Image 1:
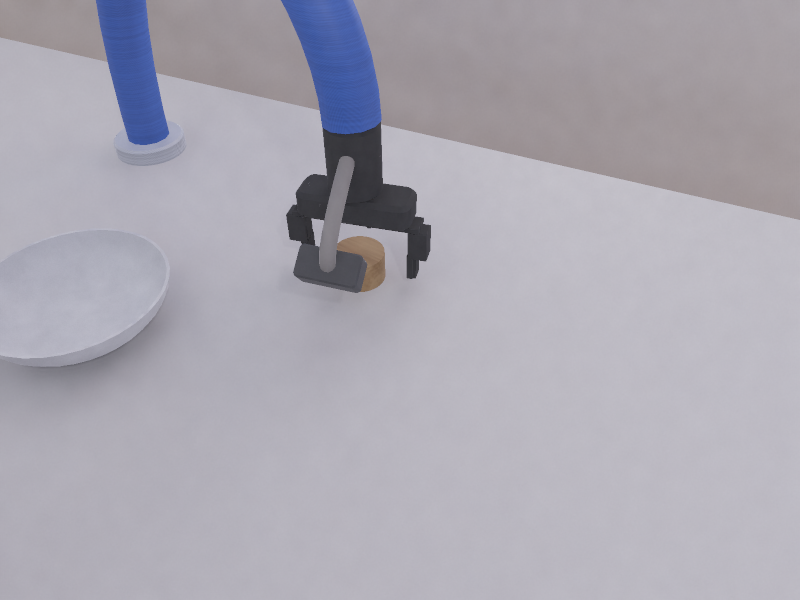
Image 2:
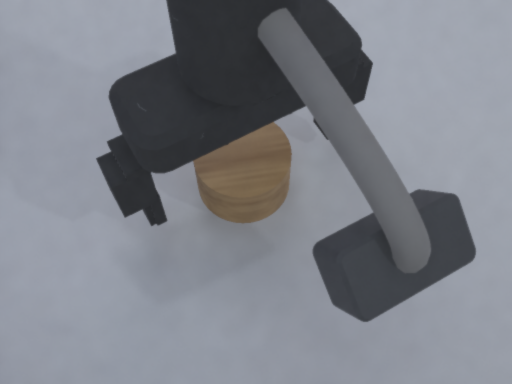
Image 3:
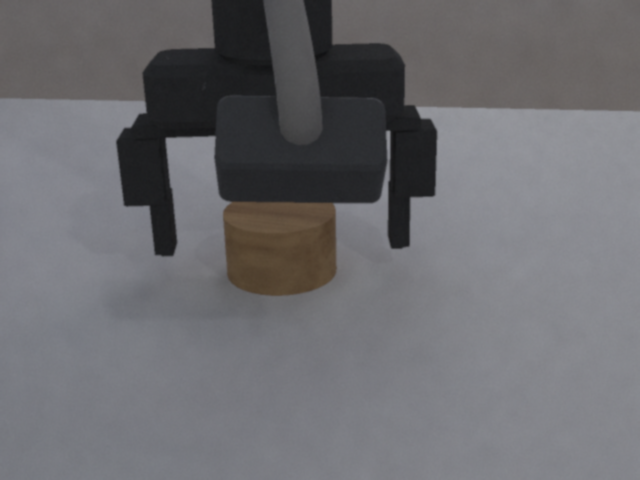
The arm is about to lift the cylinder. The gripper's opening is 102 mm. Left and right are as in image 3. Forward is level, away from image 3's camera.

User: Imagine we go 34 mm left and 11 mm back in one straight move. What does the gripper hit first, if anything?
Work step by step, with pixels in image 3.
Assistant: Path of the gripper's tip: [282, 246] to [210, 257]
Height above the table: 12 mm to 12 mm
After 26 mm, a finger hits the cylinder at [336, 244].
Answer: The cylinder
